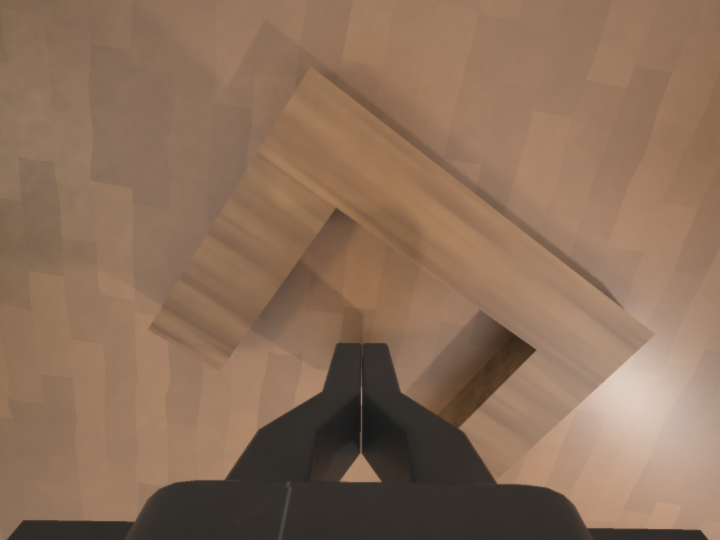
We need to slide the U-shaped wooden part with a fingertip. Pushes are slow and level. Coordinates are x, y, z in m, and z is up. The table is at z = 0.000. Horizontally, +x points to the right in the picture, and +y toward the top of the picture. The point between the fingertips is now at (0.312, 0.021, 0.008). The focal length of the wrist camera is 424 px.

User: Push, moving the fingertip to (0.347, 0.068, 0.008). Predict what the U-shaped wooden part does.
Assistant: It slides along with almost no turn.
